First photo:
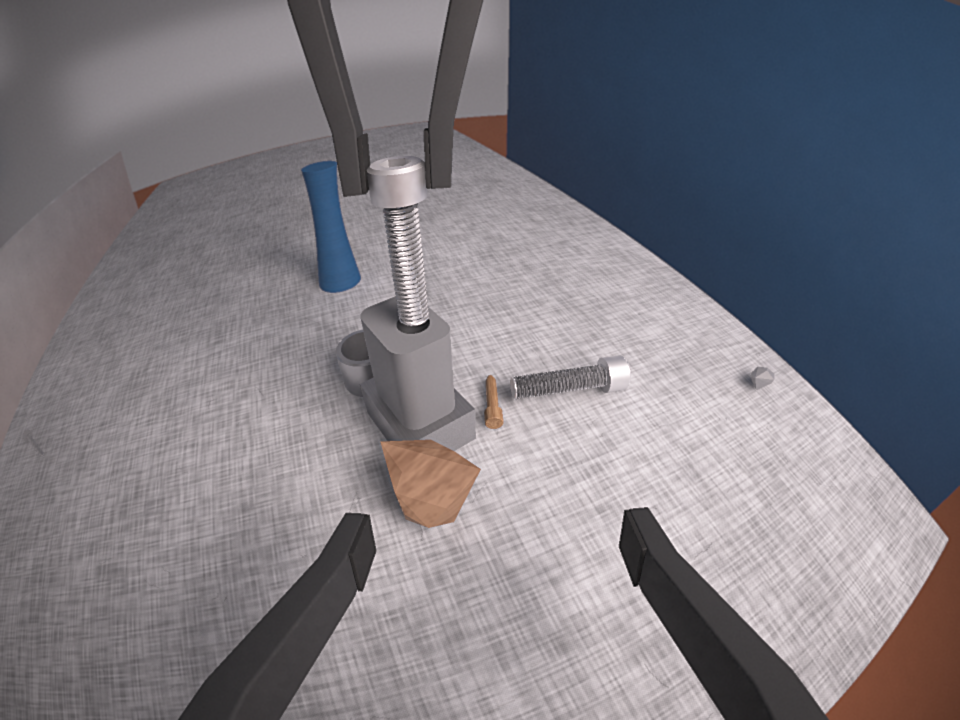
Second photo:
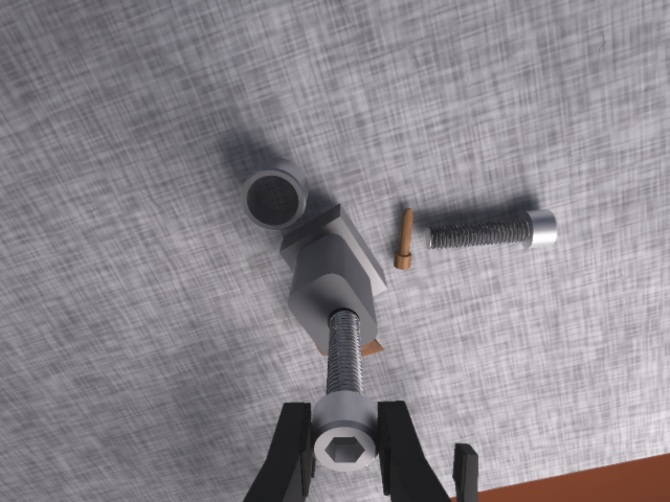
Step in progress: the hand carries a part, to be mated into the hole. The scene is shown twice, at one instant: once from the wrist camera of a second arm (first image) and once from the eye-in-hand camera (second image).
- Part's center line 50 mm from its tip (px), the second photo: x=344, y=389
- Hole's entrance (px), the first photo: x=413, y=323
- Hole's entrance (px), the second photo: x=343, y=321
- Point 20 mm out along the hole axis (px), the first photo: x=409, y=290
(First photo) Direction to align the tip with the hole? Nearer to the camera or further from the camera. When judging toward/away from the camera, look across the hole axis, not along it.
Nearer
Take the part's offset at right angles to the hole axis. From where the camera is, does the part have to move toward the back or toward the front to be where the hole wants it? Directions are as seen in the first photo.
front
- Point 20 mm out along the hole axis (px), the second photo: x=343, y=344
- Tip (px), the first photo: x=414, y=317
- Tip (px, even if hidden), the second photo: x=344, y=322
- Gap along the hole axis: 3.0 mm
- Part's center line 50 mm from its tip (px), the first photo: x=402, y=227
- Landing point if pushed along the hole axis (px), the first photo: x=414, y=322
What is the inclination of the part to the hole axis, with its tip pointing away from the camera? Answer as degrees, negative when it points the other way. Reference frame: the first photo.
-0.2
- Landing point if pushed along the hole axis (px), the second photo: x=344, y=319
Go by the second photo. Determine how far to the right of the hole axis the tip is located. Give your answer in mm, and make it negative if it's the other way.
0.8
